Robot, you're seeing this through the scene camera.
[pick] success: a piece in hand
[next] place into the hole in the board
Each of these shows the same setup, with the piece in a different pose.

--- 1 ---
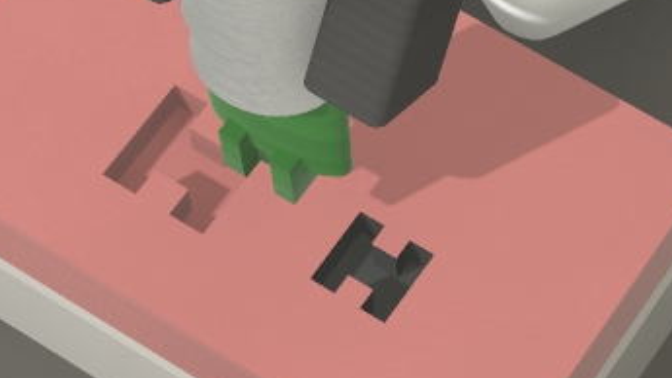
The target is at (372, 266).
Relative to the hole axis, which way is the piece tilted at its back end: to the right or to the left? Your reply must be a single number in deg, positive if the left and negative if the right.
1.5
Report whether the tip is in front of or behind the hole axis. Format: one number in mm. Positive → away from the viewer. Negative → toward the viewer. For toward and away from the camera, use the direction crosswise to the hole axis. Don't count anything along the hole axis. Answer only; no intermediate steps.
9.8
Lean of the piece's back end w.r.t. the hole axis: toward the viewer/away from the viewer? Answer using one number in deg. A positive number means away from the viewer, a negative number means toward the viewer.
1.3
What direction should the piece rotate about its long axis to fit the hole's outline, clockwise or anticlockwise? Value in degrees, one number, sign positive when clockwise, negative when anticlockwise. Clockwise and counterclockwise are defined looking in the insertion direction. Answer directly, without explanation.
0.0
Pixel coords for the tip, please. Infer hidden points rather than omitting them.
(284, 155)
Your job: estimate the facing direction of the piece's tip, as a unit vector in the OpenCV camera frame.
[0.01, 0.55, 0.83]

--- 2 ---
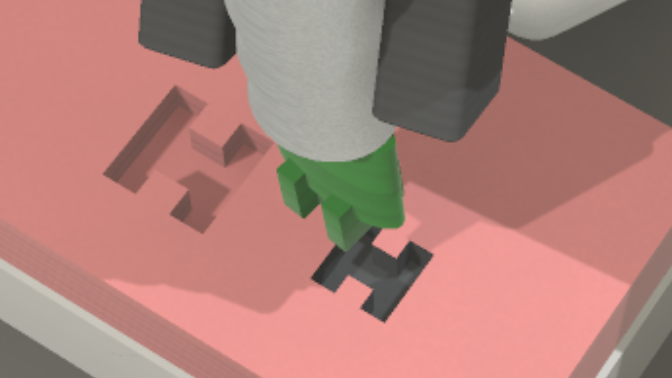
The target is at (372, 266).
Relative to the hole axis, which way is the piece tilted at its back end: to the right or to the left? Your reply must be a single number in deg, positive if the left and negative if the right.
3.7
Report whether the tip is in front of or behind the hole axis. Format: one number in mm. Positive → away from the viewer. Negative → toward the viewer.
4.0
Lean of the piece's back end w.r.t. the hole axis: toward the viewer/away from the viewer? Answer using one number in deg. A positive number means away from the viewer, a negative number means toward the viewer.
2.9
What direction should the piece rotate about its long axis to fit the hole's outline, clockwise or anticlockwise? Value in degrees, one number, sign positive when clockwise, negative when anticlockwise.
-9.1
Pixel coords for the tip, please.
(344, 201)
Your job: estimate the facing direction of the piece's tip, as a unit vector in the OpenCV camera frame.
[0.05, 0.57, 0.82]

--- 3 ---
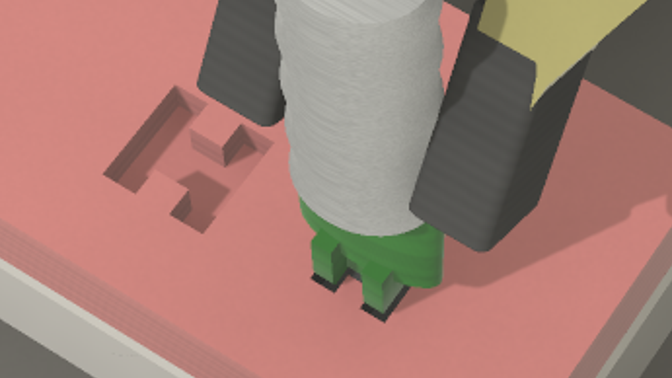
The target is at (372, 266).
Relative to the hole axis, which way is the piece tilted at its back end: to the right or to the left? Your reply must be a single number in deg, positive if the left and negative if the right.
0.0
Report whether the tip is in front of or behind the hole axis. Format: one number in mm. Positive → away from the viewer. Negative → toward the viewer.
0.0
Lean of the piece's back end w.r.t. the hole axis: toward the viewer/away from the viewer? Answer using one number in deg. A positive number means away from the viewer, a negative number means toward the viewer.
0.0
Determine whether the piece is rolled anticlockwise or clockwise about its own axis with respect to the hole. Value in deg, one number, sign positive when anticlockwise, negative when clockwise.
0.0
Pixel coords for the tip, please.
(372, 262)
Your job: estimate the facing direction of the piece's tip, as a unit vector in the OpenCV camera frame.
[-0.02, 0.54, 0.84]

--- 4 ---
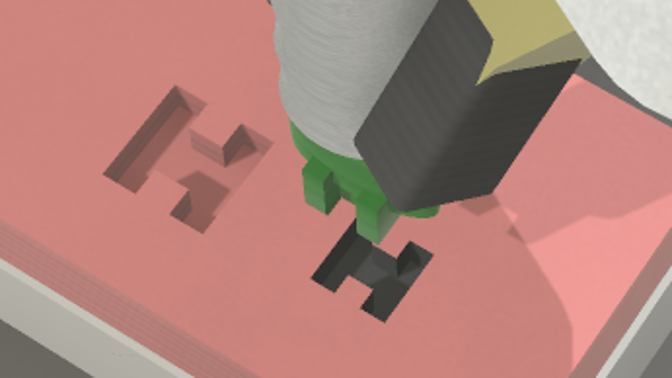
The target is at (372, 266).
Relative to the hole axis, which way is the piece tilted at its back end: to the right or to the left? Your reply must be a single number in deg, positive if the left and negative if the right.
0.0
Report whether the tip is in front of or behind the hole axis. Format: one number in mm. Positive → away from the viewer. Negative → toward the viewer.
0.0
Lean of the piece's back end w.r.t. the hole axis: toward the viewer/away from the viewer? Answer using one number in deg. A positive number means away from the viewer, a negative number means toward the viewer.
0.0
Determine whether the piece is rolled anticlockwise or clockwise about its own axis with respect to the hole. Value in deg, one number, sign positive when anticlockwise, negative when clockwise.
0.0
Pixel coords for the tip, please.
(366, 193)
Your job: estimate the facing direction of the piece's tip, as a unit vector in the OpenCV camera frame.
[-0.02, 0.54, 0.84]

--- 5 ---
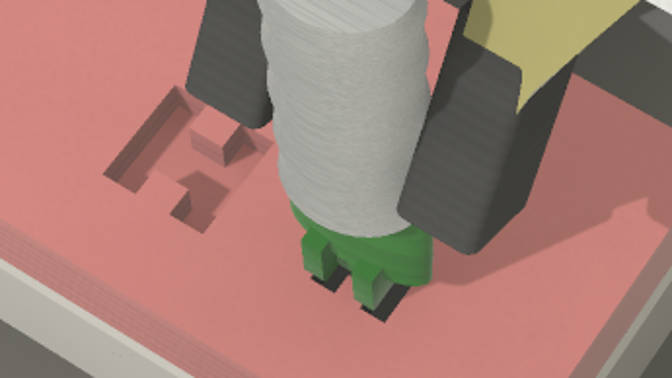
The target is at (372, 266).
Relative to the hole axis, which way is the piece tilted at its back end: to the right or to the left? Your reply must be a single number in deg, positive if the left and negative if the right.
0.4
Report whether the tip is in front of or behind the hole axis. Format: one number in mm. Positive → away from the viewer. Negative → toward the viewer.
0.9
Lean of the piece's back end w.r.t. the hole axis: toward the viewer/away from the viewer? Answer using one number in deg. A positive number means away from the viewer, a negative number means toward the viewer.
-1.1
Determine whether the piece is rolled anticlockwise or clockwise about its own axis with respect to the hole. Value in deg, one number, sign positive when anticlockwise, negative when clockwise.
0.0
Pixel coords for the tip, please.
(362, 259)
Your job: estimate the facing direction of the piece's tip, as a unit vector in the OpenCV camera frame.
[-0.02, 0.52, 0.85]

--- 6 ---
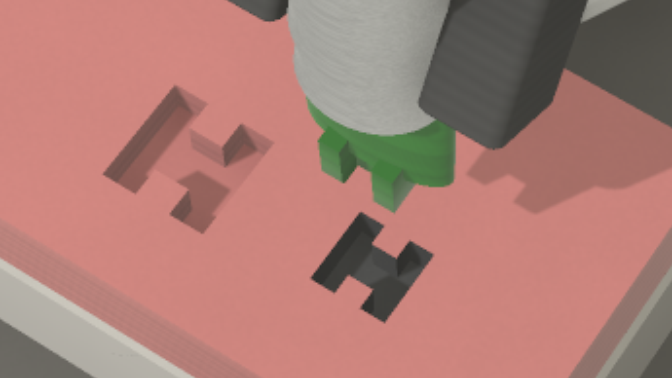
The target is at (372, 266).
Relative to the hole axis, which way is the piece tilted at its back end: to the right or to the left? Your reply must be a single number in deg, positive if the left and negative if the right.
1.0
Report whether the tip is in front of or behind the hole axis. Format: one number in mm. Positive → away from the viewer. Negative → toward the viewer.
4.5
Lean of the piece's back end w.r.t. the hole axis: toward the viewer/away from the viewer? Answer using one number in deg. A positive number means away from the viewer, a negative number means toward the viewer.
-2.4
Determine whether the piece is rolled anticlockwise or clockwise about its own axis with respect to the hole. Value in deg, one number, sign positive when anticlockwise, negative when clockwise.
0.0
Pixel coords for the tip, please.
(382, 160)
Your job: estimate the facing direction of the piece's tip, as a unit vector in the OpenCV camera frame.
[-0.01, 0.50, 0.87]
